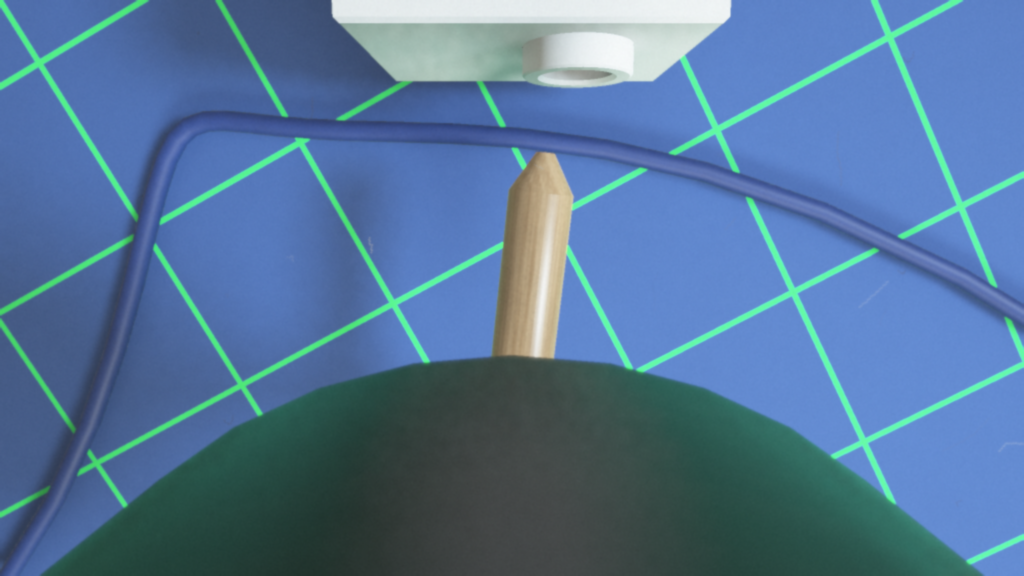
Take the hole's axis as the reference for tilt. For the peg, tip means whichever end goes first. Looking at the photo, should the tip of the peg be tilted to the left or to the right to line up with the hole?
To the left.

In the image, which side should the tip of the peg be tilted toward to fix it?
Left

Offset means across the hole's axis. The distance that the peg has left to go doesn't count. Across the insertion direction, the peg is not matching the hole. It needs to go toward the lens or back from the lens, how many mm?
Toward the lens, 2.6 mm.

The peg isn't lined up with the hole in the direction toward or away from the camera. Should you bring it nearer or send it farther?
Nearer

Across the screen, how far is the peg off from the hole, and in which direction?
5.7 mm to the left

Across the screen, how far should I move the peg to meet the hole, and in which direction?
5.7 mm to the right

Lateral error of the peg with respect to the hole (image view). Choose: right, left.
Left
